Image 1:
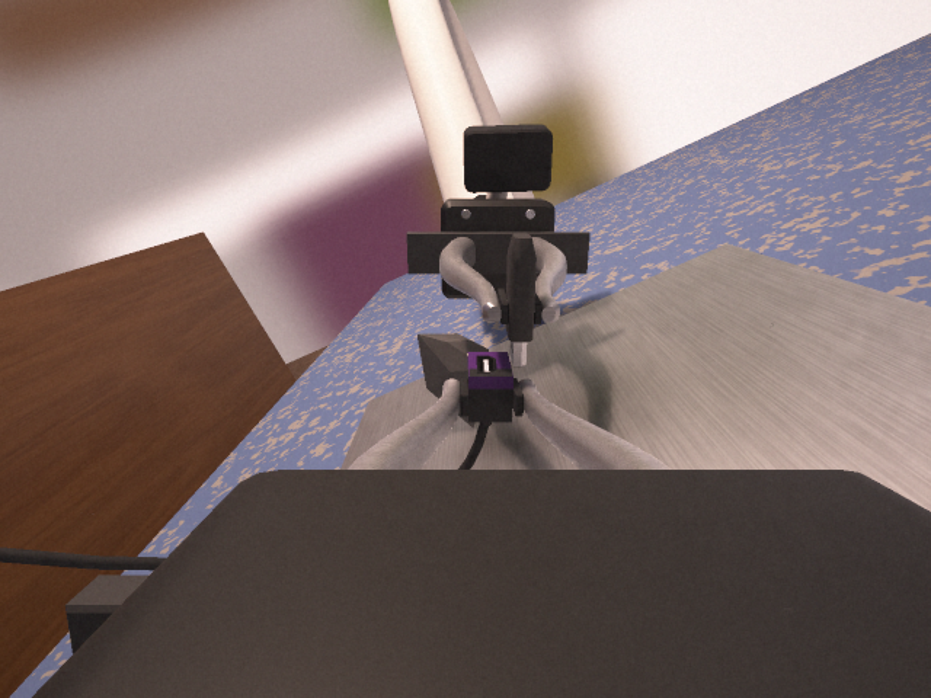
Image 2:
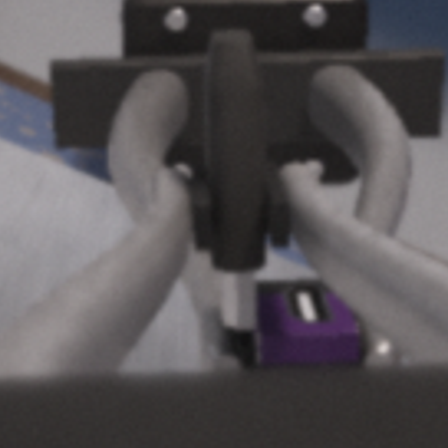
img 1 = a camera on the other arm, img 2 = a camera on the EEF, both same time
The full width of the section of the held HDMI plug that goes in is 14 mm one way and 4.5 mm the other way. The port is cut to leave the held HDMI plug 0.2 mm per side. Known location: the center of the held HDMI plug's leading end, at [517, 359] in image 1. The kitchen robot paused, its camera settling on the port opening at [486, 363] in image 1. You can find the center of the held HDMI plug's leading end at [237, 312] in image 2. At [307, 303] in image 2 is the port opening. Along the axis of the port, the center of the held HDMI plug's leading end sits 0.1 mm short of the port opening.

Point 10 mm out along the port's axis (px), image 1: [486, 335]
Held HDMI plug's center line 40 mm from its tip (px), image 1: [521, 239]
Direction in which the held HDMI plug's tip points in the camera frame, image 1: [0.00, 0.95, 0.32]
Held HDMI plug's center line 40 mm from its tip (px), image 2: [232, 44]
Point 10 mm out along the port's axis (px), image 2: [306, 239]
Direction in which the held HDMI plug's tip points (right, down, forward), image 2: [0.03, 0.98, 0.20]
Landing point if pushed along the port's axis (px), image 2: [237, 313]
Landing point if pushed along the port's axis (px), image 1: [517, 360]
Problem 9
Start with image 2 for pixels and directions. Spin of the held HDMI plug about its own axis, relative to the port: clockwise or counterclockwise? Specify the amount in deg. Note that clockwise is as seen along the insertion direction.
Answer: 0 degrees
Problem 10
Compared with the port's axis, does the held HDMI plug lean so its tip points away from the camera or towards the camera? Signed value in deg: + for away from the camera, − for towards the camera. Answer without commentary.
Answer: 0
